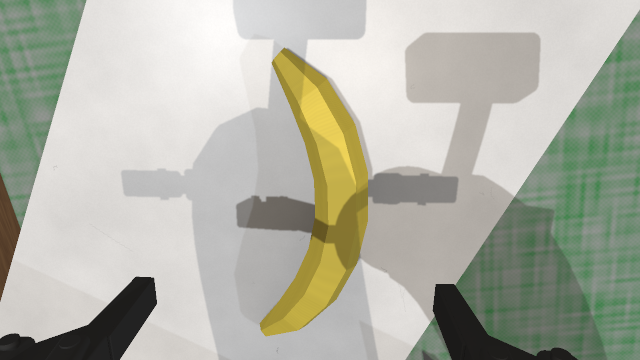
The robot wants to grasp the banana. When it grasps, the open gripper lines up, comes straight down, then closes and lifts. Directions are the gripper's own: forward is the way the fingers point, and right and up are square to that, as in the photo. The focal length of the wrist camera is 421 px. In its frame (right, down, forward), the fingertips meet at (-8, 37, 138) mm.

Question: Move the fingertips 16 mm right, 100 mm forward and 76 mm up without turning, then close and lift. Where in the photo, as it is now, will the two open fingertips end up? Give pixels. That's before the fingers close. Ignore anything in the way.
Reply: (249, 48) and (432, 51)

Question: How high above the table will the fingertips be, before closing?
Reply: 8 mm

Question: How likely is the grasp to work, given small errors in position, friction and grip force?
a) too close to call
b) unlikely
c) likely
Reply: b
